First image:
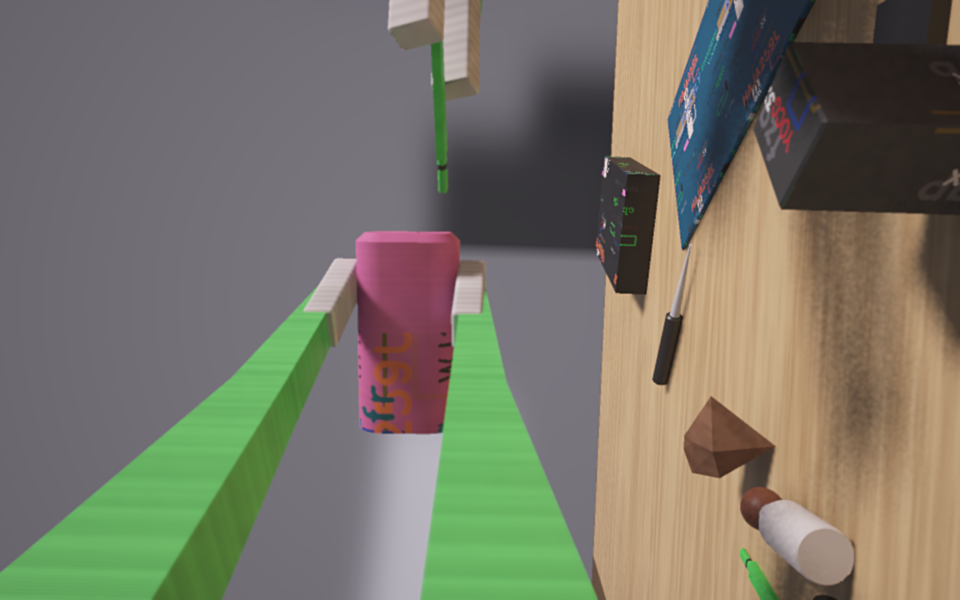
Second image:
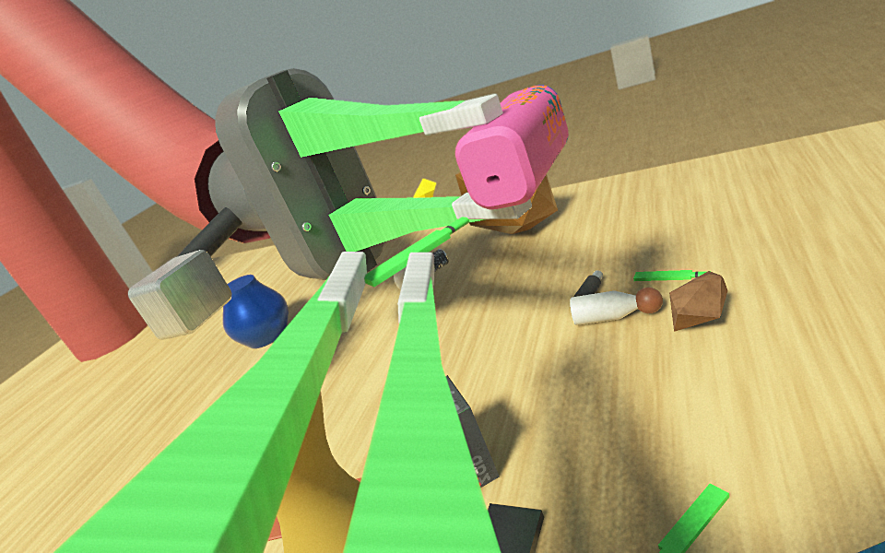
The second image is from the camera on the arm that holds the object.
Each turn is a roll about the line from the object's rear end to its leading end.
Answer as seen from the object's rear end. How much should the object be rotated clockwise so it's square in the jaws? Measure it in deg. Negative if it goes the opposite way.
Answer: 28

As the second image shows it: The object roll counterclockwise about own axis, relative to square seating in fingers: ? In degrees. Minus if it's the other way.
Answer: 28

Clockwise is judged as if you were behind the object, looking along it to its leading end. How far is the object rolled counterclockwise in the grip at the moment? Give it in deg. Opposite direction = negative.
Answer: 28

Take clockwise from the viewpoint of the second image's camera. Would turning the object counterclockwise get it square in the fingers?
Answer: No
